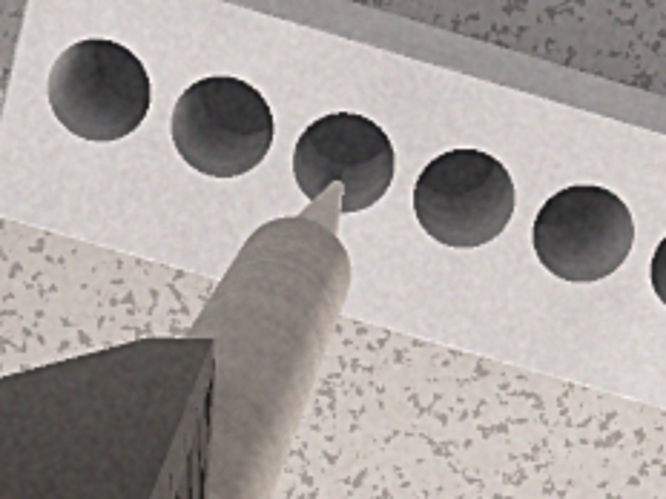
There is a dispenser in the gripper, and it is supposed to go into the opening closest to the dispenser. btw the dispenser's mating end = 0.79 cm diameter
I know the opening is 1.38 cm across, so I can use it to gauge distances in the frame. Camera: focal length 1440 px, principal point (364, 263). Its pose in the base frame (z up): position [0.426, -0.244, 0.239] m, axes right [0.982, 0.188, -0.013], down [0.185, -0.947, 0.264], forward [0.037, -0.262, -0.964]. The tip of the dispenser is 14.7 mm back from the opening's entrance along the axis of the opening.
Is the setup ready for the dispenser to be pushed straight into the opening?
No. Tilt the dispenser's tail end 6 degrees to the right and 3 degrees toward the top of the picture, pivoting on its tip. Then guide it straight in.
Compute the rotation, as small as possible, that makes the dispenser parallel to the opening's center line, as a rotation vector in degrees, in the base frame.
[-4, 5, 0]
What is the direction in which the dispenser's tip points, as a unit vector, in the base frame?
[0.09, 0.06, -0.99]
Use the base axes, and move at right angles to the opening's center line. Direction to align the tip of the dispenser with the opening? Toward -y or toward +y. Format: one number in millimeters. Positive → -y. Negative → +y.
-0.1
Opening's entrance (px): (343, 163)
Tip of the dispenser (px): (336, 186)
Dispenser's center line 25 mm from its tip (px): (307, 246)
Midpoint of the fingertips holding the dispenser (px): (185, 459)
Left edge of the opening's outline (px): (292, 163)
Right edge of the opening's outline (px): (395, 163)
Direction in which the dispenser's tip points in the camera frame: [0.11, -0.31, 0.95]
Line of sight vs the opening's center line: 11 degrees
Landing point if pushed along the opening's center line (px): (340, 163)
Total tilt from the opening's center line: 6 degrees
